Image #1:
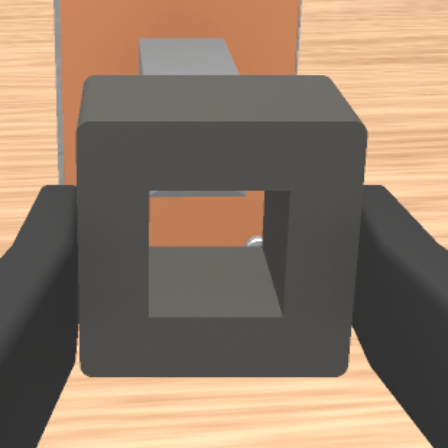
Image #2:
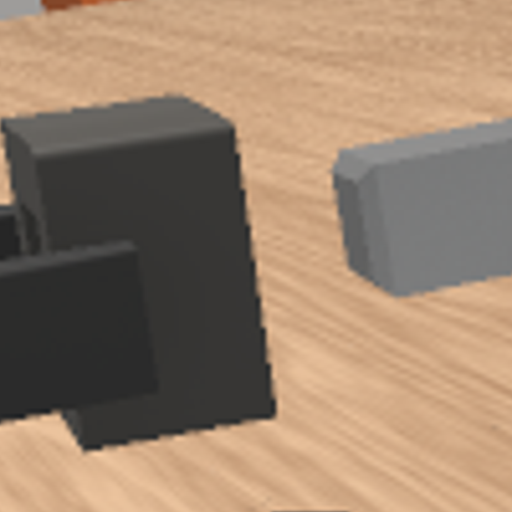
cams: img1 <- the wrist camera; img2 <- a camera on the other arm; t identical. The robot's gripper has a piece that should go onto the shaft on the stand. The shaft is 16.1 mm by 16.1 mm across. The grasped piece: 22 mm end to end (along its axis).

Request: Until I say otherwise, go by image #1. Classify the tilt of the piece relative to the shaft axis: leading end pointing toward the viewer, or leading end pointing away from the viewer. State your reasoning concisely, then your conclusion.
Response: If it were straight, the piece would be seen about 23° from end-on
It's seen about 21° from end-on
Its rear end leans 23 - 21 = 2° toward the viewer, so its leading end points away from the viewer
Answer: Away
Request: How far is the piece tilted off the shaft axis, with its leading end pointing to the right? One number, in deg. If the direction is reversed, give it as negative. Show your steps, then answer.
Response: Leading end at (205, 191)
20 mm back along its center line: (216, 248)
If it were straight, that would be at (219, 253)
The difference has a component of 2.1 px to the left
At about 8.08 px/mm, that's 2.1 / 8.08 = 0.3 mm
Its rear end leans asin(0.3 / 20) = 1° that way, so its leading end points to the right
Answer: 1
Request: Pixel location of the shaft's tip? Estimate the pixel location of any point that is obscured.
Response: (198, 154)
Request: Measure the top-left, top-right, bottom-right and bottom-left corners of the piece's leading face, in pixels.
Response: (83, 74), (334, 74), (318, 300), (86, 300)
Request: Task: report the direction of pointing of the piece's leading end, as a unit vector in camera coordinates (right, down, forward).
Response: [0.00, -0.35, 0.94]
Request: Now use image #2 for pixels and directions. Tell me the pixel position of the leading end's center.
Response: (228, 250)
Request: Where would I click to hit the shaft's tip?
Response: (351, 226)
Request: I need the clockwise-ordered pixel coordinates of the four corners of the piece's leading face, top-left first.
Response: (180, 92), (234, 120), (279, 420), (222, 363)
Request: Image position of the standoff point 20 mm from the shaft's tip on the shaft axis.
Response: (187, 258)
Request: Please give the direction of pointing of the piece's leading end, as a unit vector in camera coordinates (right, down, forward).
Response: [0.93, -0.19, 0.31]
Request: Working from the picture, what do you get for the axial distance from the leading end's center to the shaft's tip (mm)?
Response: 15.1 mm
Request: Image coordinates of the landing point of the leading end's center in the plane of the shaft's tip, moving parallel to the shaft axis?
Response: (351, 226)
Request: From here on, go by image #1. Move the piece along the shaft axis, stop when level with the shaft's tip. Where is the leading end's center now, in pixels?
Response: (196, 154)
